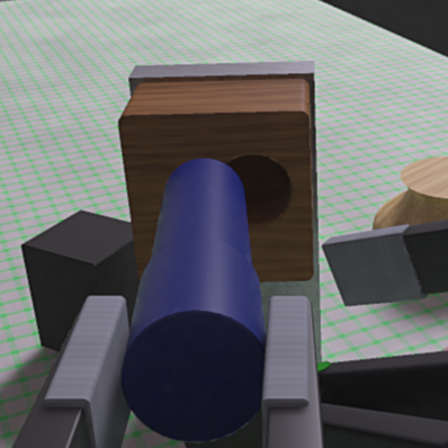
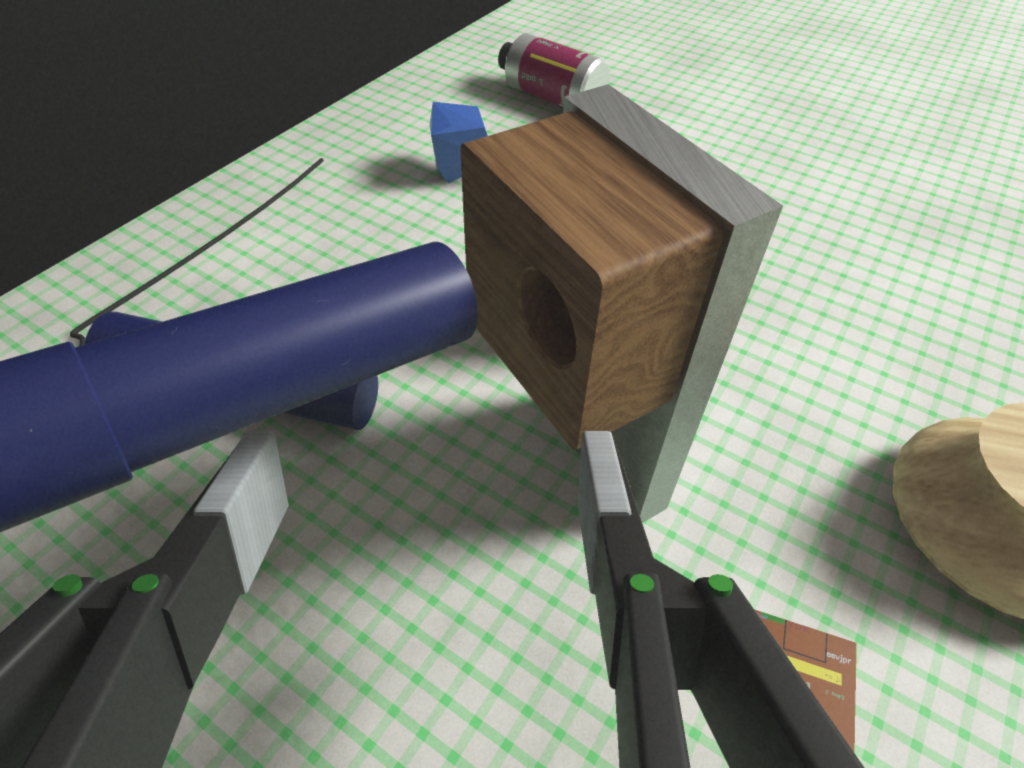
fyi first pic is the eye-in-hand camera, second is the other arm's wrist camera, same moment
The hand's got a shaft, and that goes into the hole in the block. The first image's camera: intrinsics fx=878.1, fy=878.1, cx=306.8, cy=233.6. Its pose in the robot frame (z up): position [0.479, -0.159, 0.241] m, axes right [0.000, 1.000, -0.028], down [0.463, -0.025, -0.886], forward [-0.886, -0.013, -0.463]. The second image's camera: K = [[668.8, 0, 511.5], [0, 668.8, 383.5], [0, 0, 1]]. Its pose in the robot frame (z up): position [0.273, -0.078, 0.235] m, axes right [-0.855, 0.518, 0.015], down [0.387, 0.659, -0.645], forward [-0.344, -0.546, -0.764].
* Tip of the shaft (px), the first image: [204, 197]
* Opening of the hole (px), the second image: [544, 319]
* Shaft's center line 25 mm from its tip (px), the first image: [203, 221]

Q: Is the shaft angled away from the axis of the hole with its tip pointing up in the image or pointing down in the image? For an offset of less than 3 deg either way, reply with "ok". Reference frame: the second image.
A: ok

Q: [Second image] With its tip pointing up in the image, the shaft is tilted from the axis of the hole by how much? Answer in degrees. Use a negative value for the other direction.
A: -1
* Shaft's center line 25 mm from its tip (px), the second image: [360, 322]
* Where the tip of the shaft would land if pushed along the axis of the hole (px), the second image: [516, 265]
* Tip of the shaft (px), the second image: [447, 292]

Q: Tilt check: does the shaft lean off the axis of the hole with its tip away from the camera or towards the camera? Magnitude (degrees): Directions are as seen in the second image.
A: 10 deg away

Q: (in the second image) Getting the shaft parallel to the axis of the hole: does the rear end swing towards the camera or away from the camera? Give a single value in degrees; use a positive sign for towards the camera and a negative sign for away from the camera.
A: -10
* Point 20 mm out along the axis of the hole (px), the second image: [479, 347]
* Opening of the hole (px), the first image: [253, 191]
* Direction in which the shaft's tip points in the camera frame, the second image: [0.79, -0.36, 0.50]
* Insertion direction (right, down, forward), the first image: [0.00, -0.46, 0.89]

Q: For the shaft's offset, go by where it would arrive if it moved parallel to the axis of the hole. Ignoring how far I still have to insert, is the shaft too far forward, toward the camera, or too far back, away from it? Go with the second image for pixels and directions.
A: It's too far back.
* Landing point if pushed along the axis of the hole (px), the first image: [210, 172]

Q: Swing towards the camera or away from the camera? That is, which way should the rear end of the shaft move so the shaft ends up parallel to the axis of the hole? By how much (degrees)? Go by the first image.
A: 9 deg away

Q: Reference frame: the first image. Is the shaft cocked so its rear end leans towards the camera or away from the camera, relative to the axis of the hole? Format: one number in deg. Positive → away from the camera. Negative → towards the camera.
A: -9
